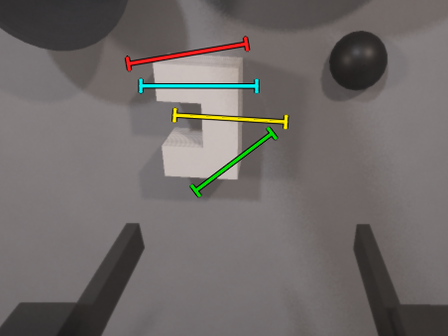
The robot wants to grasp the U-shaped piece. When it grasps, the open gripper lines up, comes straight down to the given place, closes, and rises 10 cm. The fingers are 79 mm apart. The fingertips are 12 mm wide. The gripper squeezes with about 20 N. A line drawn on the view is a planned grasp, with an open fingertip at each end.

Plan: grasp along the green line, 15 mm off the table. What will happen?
It slips out as the fingers close.
